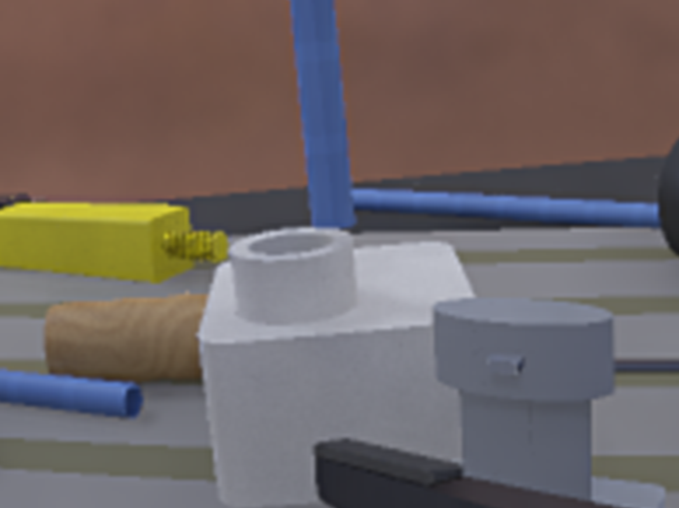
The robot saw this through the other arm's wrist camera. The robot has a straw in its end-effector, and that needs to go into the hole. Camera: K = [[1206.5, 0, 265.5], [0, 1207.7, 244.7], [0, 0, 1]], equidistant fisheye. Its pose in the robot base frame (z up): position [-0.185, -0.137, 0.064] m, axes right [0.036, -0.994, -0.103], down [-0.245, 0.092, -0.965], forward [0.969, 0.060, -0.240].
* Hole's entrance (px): (291, 243)
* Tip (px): (333, 224)
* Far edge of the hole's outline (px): (290, 233)
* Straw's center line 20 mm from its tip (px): (324, 124)
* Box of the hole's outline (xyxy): [247, 232, 334, 255]
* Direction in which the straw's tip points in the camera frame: [0.10, 0.97, 0.24]
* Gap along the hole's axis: 3 mm
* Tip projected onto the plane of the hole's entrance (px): (335, 241)
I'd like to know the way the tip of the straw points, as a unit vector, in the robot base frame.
[0.00, 0.00, -1.00]
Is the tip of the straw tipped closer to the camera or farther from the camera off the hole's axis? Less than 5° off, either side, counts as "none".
none
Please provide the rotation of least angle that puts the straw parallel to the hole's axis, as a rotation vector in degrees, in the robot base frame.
[0, 0, 0]
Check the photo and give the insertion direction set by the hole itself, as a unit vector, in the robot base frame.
[0.00, 0.00, -1.00]
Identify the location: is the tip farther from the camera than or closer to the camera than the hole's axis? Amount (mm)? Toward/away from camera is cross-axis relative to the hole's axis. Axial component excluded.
Unclear from this view: probably between 4 mm closer and 9 mm farther. A closer look or another angle would help.
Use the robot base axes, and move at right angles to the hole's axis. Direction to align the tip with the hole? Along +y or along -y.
+y
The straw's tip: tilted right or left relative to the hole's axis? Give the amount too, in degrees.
0.0°
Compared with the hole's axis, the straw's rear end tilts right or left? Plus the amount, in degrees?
0.0°
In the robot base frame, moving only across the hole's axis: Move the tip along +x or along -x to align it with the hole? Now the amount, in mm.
Hard to tell from this view: probably between 7 mm -x and 6 mm +x. A closer look or another angle would help.
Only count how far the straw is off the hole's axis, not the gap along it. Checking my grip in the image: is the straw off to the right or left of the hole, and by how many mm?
Right, 9 mm
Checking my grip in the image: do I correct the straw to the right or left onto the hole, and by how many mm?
Left, 9 mm
